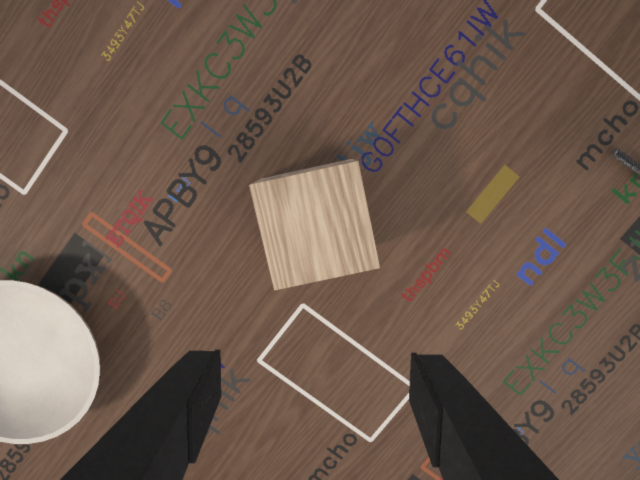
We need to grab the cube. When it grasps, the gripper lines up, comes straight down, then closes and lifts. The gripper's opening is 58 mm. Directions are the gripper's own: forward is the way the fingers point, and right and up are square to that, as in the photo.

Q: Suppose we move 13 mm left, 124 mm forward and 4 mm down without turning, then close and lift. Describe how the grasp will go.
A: It slips out as the fingers close.

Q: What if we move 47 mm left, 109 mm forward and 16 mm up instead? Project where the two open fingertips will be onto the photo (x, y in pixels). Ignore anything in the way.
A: (168, 251) and (282, 253)

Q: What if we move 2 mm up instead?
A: (221, 367) and (409, 371)

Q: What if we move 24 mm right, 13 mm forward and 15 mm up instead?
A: (302, 313) and (479, 316)

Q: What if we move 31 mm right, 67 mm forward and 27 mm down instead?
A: (319, 367) and (450, 369)

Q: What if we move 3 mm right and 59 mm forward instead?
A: (255, 313) and (393, 315)

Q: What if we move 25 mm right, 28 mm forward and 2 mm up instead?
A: (305, 337) and (465, 339)

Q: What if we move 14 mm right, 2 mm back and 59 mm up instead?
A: (264, 180) and (467, 184)

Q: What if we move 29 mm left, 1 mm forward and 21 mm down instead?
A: (130, 433) and (313, 436)
